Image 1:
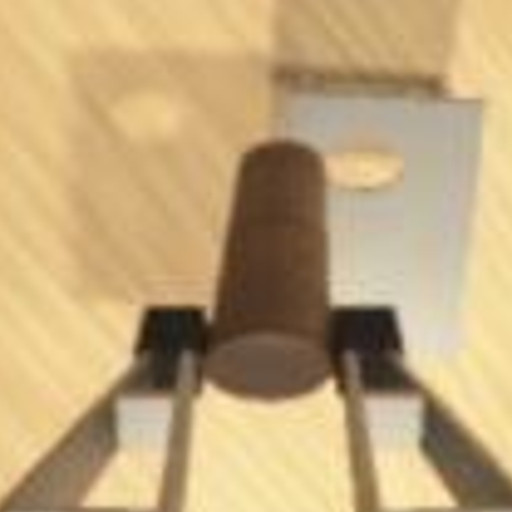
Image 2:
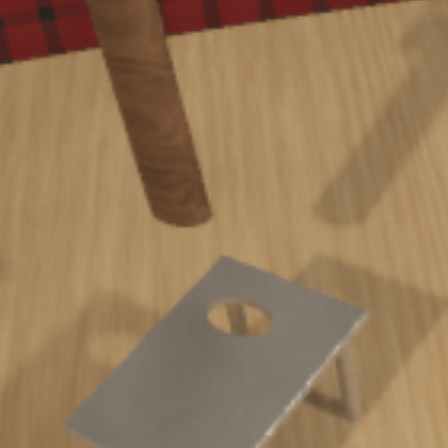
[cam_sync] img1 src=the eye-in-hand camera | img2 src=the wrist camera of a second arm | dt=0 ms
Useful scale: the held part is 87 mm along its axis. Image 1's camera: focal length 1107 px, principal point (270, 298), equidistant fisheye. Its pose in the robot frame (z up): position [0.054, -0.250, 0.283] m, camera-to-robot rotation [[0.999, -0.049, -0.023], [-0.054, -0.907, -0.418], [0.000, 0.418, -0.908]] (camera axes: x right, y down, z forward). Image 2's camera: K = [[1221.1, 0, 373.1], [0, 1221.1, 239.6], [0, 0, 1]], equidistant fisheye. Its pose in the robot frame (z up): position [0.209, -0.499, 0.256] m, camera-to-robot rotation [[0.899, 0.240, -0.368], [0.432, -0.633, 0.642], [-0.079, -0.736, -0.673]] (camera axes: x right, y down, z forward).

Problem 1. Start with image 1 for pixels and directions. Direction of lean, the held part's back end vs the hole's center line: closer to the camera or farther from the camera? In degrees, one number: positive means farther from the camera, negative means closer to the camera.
1
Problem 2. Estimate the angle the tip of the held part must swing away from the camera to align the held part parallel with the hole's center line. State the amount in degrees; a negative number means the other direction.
1
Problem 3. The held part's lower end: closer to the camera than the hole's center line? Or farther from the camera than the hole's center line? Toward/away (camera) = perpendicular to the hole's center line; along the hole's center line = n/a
Closer
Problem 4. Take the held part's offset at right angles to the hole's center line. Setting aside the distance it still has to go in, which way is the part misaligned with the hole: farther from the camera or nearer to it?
Nearer
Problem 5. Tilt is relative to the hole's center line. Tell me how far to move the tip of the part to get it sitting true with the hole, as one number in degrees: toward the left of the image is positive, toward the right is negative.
2°
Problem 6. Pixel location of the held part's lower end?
(282, 164)
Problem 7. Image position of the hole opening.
(362, 166)
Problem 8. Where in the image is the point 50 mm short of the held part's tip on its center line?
(275, 261)
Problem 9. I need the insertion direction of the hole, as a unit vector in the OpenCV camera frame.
[0.00, -0.42, 0.91]
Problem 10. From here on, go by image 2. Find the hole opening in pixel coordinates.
(239, 316)
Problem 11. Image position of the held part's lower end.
(180, 211)
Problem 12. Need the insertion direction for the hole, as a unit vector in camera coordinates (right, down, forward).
[0.08, 0.74, 0.67]
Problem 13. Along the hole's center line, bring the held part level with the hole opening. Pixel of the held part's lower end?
(196, 275)
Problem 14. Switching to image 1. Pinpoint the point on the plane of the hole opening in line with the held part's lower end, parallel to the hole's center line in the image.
(281, 134)
